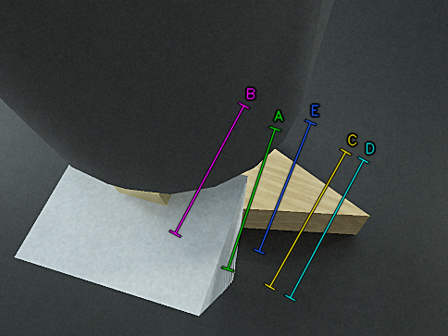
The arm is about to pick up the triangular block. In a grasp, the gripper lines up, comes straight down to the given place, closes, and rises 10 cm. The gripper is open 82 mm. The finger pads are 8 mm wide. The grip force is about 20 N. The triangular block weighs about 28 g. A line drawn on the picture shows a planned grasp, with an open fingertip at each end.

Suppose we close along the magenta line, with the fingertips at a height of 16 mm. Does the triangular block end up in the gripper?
No.
